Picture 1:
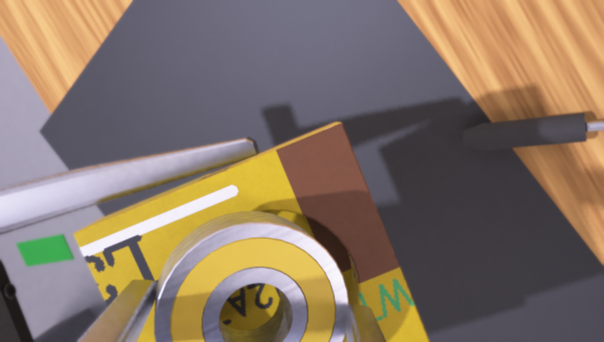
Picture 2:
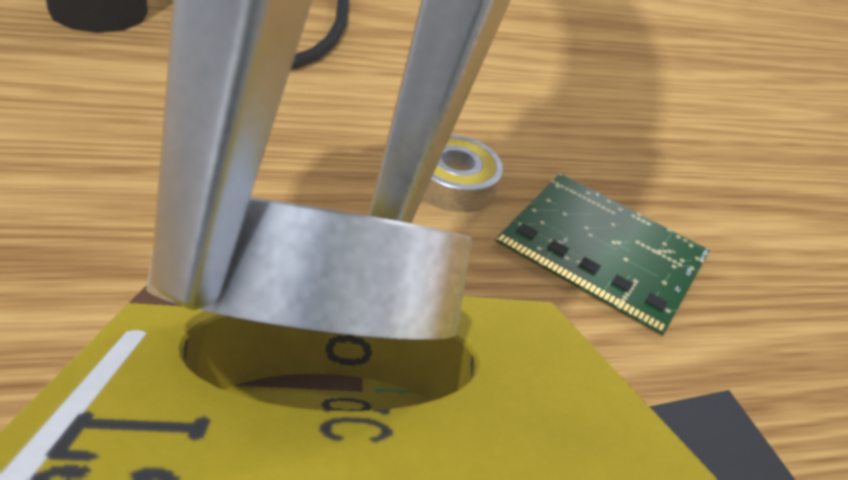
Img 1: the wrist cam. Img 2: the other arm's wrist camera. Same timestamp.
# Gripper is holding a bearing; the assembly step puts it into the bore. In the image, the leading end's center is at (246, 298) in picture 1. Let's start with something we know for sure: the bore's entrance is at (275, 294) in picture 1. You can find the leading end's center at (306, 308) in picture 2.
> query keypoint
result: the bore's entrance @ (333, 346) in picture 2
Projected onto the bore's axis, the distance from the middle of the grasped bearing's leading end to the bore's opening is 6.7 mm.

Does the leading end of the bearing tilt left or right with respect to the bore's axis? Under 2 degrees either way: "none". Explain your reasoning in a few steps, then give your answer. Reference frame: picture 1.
Leading end at (246, 298)
10 mm back along its center line: (254, 315)
If it were straight, that would be at (243, 315)
The difference has a component of 11.1 px right
At about 5.06 px/mm, that's 11.1 / 5.06 = 2.2 mm
Its tail end leans asin(2.2 / 10) = 13° that way, so its leading end points left
Answer: Left

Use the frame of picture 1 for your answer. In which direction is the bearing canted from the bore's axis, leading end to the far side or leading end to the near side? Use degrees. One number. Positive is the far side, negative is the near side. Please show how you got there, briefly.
Leading end at (246, 298)
10 mm back along its center line: (254, 315)
If it were straight, that would be at (243, 315)
The difference has a component of 1.4 px to the near side
At about 4.87 px/mm, that's 1.4 / 4.87 = 0.3 mm
Its tail end leans asin(0.3 / 10) = 2° that way, so its leading end points to the far side
Answer: 2

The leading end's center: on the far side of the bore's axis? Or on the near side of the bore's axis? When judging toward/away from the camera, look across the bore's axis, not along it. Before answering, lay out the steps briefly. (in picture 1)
Picture 1: leading end at (246, 298), bore at (275, 294)
Picture 2: leading end at (306, 308), bore at (333, 346)
Let g be the gap along the axis, d the offset away from picture 1's camera, and s the offset to the right in picture 1
s ≈ -6.2 mm
In picture 1 it looks 1.1 mm out along the axis: 0.34 g + 0.94 d + 0.07 s = 1.1
In picture 2 it looks 4.5 mm out along the axis: 0.94 g - 0.17 d + 0.31 s = 4.5
Solving: g = 6.7 mm, d = -0.8 mm
Answer: Near side

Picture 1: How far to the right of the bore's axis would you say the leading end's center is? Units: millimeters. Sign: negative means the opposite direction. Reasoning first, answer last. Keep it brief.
Leading end at (246, 298), bore at (275, 294)
Gap along the axis ≈ 6.7 mm
Pushed straight in, it lands at (249, 287)
Its miss has a component of 26.8 px left
Scale that way ≈ 4.34 px/mm
Offset = 26.8 / 4.34 = 6.2 mm
Answer: -6.2
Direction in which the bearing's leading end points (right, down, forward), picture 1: [-0.26, -0.10, 0.96]
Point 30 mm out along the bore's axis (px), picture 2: (350, 123)
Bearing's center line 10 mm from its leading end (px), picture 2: (319, 230)
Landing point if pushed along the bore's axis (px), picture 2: (303, 358)

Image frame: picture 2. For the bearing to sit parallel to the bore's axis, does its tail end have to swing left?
Yes

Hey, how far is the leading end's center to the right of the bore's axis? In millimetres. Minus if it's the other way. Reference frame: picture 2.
-3.8
